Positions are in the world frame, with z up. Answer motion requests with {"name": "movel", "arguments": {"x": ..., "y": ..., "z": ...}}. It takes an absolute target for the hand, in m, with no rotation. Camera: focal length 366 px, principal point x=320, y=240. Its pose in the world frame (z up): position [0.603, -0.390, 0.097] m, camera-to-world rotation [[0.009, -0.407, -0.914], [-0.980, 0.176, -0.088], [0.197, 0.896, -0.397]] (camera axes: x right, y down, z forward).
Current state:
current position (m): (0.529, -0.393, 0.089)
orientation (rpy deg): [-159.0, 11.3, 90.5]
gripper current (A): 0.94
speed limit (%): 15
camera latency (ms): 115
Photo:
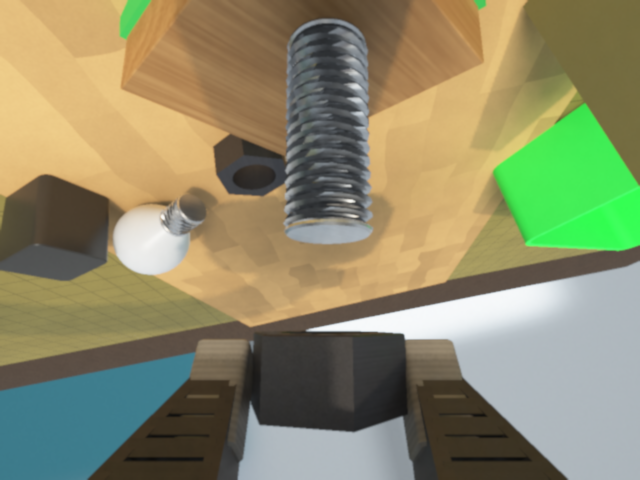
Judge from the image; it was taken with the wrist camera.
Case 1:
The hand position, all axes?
(0.529, -0.393, 0.089)
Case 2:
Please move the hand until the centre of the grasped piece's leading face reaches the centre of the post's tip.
{"name": "movel", "arguments": {"x": 0.541, "y": -0.396, "z": 0.075}}
